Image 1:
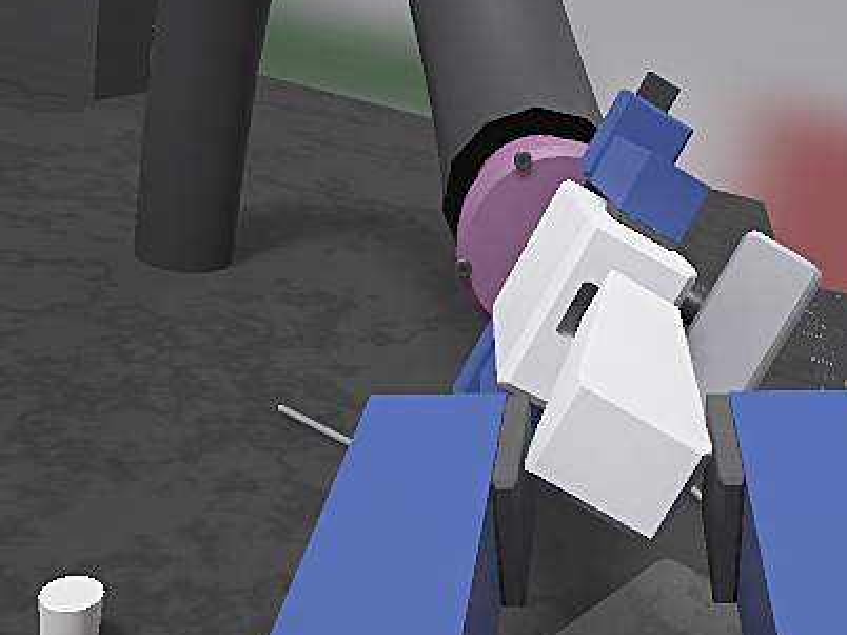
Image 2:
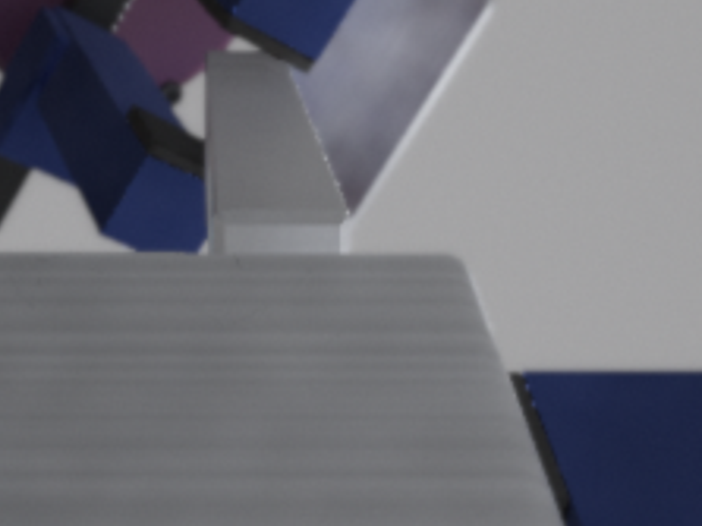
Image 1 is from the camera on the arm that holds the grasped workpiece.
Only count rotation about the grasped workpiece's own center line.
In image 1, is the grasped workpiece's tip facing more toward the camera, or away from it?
away

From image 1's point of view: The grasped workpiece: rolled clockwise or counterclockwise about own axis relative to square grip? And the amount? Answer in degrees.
clockwise, 31°
